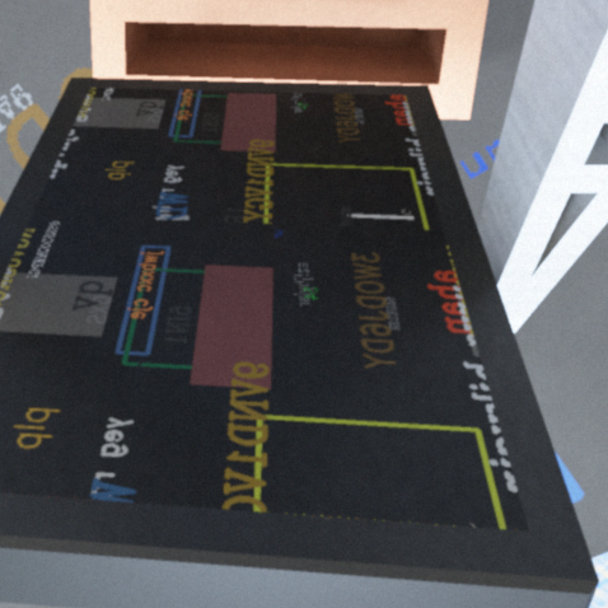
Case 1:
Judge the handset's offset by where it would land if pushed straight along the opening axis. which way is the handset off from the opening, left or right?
left
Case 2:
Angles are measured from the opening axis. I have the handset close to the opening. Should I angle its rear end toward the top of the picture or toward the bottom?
Top
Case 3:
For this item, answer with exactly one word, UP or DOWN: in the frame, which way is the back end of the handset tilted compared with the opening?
DOWN
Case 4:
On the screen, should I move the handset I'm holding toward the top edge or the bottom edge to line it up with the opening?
top
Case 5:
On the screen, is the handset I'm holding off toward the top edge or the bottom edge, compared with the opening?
bottom
